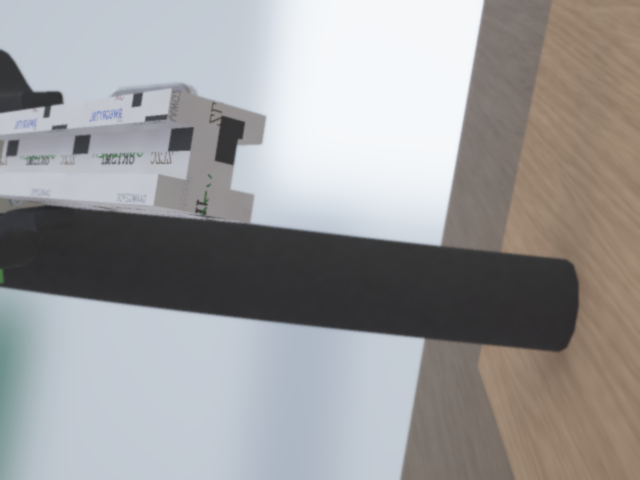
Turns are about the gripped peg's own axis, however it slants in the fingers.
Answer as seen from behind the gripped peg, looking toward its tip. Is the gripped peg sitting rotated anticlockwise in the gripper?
yes

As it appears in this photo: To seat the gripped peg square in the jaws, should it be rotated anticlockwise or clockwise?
anticlockwise

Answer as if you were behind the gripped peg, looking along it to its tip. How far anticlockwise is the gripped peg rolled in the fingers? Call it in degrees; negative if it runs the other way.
16
